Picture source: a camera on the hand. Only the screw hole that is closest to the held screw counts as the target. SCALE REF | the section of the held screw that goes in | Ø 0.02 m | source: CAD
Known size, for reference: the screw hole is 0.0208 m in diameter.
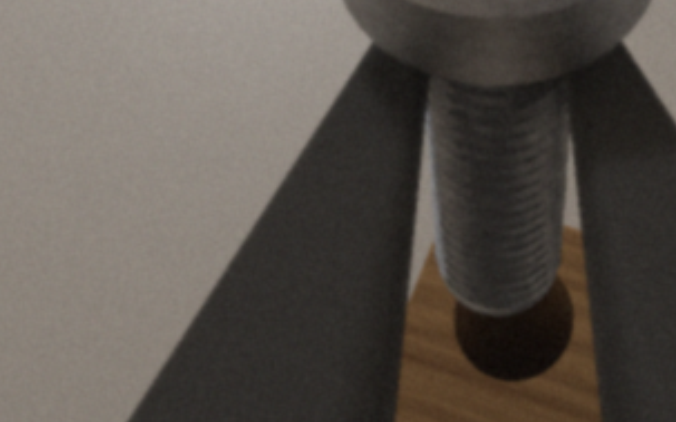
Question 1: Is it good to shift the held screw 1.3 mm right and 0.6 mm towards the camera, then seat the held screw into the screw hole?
No. Tilt the held screw's rear end 3.1° left and 2.9° towards the camera, pivoting on its lower end. Then make that move, and push it straight in.

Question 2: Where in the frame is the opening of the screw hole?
[513, 316]

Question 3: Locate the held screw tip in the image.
[498, 255]

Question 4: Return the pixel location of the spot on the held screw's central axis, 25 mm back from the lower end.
[498, 171]

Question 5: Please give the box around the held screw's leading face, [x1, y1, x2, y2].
[441, 202, 555, 313]

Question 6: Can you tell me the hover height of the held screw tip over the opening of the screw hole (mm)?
23.4

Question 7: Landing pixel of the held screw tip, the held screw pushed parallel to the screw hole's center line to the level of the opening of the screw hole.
[505, 314]
